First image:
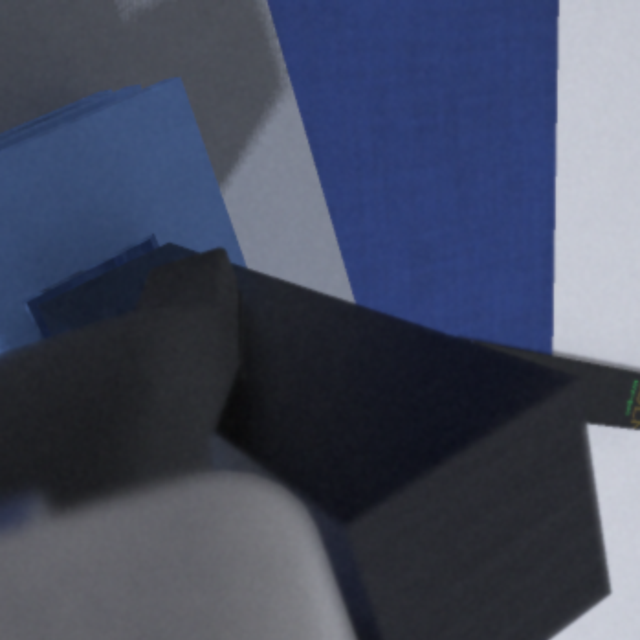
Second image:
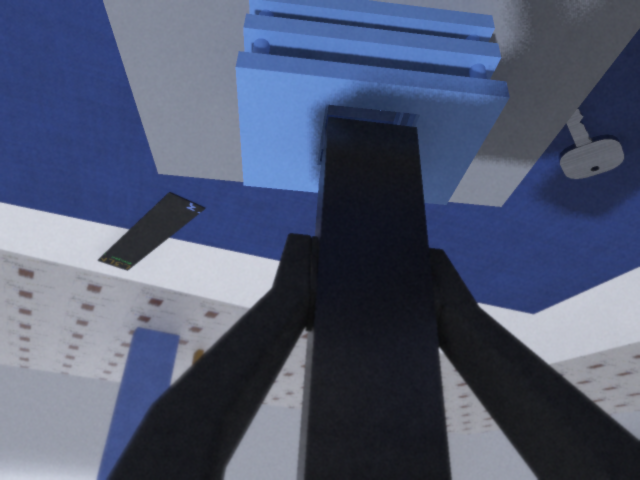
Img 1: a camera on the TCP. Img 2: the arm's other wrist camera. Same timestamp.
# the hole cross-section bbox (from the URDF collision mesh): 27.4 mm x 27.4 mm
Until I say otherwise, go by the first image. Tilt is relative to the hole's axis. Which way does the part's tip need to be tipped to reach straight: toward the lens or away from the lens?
Toward the lens, by 4°.

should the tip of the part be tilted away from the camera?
no

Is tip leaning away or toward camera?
away

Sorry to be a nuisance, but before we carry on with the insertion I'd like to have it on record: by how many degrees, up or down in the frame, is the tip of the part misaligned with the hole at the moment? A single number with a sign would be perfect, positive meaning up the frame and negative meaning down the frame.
+5°

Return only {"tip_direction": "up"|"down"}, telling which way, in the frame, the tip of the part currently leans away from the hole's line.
{"tip_direction": "up"}

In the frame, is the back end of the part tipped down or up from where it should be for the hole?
down
